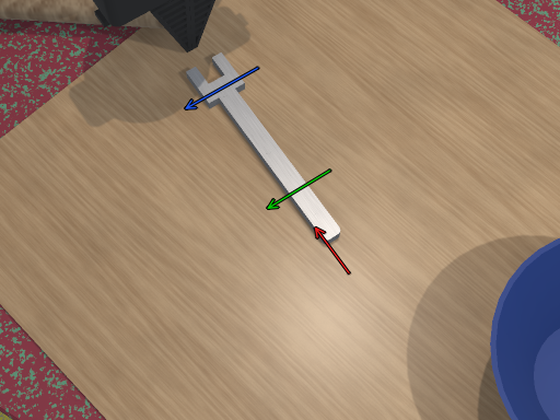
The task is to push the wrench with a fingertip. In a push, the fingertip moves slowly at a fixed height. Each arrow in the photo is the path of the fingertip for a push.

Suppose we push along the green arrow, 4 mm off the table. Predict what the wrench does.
It slides, and turns clockwise by about 20° (seen from above).
